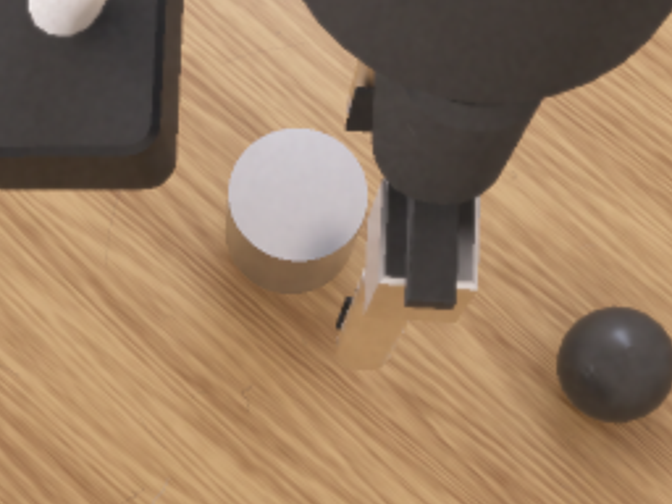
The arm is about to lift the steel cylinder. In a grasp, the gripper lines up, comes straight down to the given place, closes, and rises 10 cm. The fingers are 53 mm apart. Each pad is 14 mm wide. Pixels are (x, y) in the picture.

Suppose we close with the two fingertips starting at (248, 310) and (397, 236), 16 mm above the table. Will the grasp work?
No.
